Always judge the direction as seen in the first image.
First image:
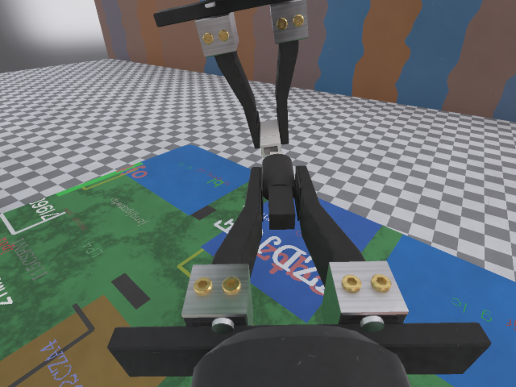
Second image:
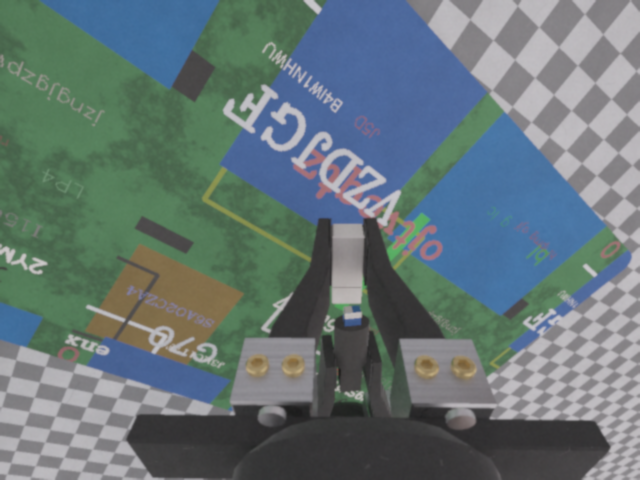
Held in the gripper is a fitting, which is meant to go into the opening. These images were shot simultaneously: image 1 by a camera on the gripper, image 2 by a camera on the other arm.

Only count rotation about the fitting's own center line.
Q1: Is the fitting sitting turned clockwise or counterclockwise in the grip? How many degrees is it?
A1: 0°
